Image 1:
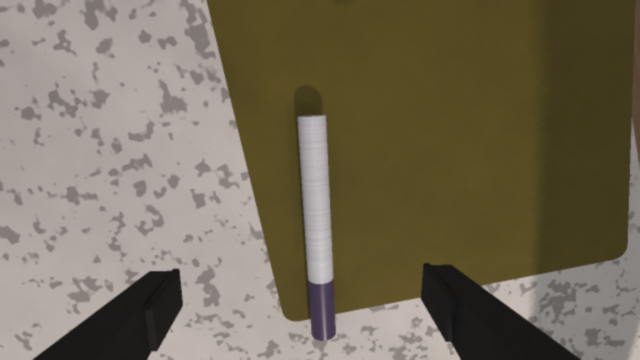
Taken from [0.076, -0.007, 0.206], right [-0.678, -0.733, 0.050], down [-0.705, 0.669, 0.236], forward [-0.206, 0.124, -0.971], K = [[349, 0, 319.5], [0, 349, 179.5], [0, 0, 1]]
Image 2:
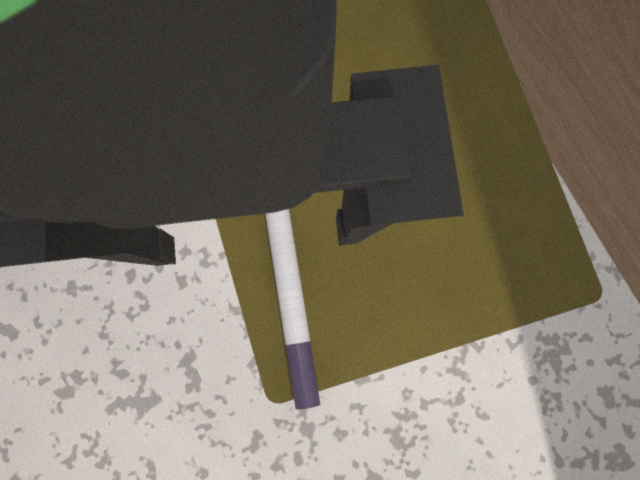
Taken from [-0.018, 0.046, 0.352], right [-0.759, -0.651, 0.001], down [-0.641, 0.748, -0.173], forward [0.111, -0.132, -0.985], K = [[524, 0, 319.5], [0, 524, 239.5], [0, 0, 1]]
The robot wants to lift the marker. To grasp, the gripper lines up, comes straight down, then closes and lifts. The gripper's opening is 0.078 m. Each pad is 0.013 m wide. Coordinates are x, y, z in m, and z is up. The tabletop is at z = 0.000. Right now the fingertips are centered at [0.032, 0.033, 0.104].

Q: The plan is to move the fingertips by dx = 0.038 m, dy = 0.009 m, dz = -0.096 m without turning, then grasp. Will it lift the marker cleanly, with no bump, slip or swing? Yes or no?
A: No

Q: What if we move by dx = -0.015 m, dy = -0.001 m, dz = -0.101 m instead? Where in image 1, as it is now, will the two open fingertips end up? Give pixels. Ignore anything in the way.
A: [257, 213] and [383, 211]

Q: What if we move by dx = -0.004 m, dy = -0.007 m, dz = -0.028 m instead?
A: [225, 244] and [418, 240]

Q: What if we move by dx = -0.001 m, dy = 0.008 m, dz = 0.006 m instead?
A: [159, 315] and [410, 308]

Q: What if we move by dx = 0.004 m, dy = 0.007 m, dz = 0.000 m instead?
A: [157, 291] and [397, 285]

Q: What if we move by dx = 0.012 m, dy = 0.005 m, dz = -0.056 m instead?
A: [195, 213] and [359, 211]

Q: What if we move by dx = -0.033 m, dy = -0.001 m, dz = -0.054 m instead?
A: [271, 270] and [428, 267]

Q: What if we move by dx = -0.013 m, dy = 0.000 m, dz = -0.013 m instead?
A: [220, 290] and [431, 285]

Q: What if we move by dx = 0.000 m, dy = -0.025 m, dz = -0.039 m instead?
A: [253, 198] and [436, 196]
